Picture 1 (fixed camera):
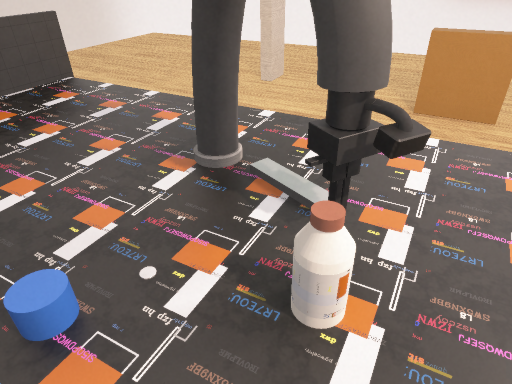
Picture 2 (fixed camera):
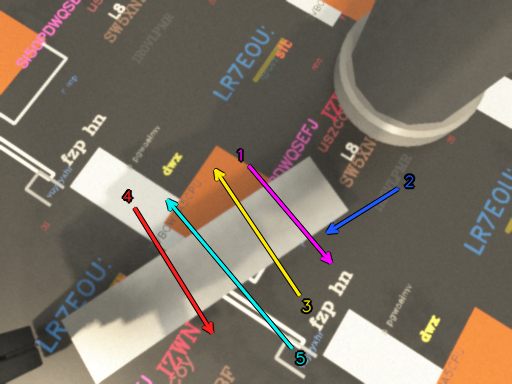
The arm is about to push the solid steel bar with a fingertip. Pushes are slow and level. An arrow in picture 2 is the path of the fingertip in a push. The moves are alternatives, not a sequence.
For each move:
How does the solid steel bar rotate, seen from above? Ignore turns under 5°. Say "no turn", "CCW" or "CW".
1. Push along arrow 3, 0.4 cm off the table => CCW
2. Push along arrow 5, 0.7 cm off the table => CCW
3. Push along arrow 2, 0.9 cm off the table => no turn
